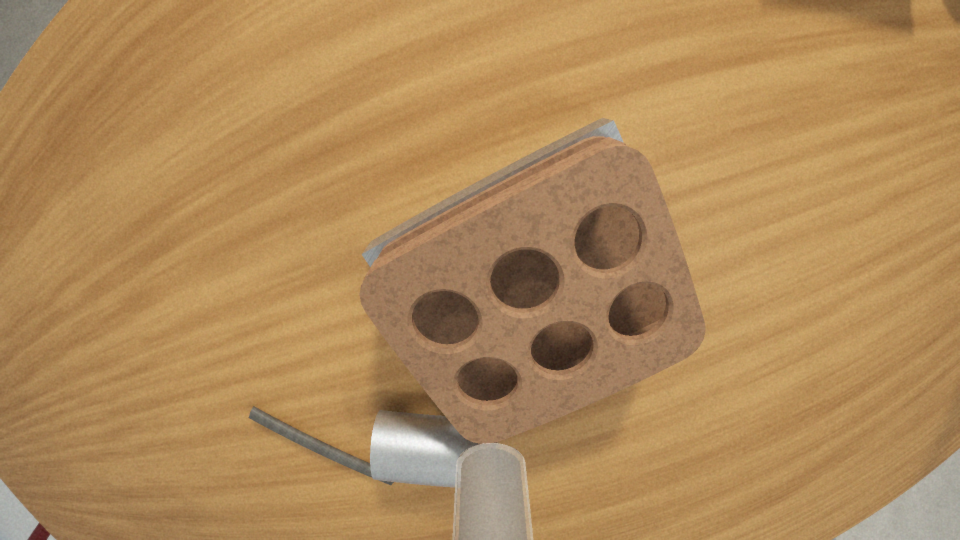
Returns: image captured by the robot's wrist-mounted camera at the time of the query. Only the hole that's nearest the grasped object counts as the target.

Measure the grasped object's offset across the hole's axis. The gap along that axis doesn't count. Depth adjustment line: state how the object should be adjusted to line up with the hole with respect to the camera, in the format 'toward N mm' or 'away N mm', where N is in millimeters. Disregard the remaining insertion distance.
toward 3.0 mm
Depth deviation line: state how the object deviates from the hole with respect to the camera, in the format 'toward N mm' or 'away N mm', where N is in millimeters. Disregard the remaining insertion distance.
away 3.0 mm
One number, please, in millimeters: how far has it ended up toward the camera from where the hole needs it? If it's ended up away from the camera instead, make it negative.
-3.0 mm
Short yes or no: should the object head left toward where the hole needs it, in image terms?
Yes
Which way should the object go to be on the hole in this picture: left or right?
left
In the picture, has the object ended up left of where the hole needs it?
No
